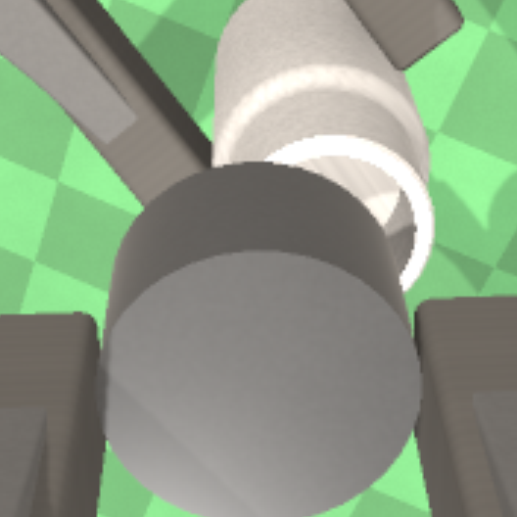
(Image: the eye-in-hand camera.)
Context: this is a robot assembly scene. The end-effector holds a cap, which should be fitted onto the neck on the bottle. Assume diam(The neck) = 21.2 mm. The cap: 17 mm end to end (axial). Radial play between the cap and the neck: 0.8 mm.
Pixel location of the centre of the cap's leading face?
(254, 293)
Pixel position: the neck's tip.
(331, 235)
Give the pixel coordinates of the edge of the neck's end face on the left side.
(232, 245)
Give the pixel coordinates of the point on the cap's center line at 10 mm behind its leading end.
(256, 349)
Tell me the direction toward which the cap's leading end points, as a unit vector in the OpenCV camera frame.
[0.03, -0.53, 0.85]
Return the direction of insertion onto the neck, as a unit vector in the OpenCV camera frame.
[0.04, -0.49, 0.87]
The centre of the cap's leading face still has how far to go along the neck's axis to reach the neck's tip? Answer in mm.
16 mm
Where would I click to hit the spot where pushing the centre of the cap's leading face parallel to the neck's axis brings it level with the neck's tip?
(251, 224)
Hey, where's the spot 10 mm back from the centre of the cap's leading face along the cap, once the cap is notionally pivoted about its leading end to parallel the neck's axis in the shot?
(255, 345)
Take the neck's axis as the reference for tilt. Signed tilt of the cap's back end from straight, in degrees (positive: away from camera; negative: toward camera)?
+2°
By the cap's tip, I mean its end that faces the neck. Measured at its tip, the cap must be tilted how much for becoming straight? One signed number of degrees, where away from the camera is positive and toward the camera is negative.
+2°
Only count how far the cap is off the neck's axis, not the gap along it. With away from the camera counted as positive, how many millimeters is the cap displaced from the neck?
-2 mm
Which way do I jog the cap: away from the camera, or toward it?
away
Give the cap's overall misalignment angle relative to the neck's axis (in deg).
2
